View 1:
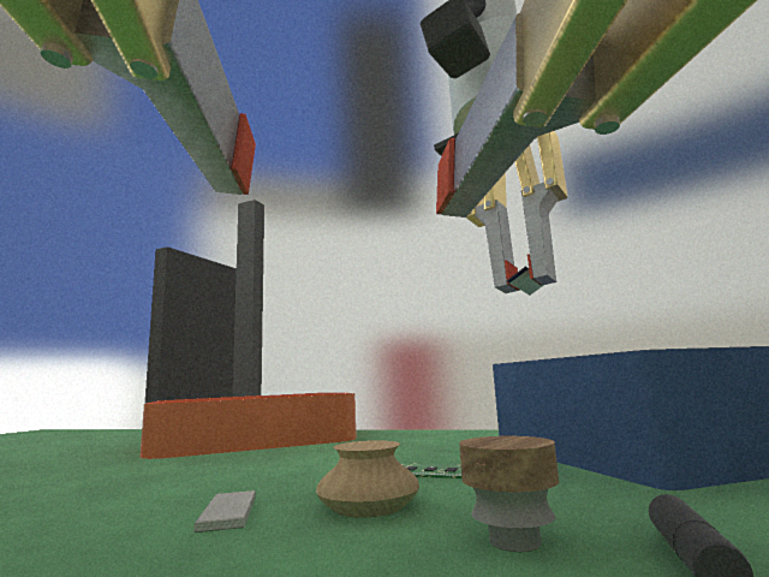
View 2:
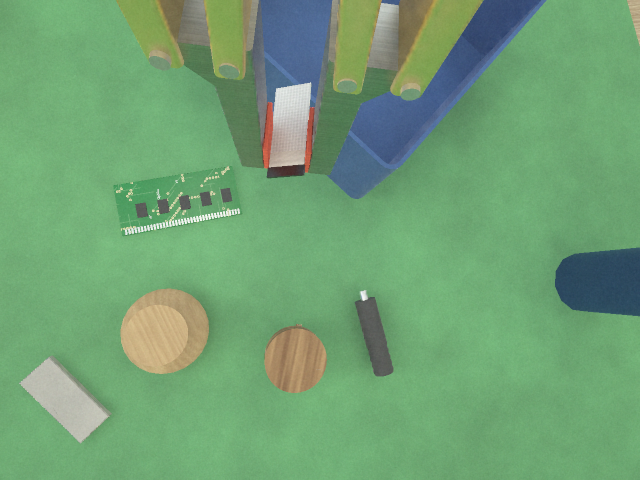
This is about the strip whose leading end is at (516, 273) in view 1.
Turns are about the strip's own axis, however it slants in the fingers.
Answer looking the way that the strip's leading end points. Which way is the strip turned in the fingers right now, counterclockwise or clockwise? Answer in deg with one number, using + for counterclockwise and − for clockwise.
-25.0
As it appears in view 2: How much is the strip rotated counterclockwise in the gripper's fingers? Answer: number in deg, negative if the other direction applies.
+25.0
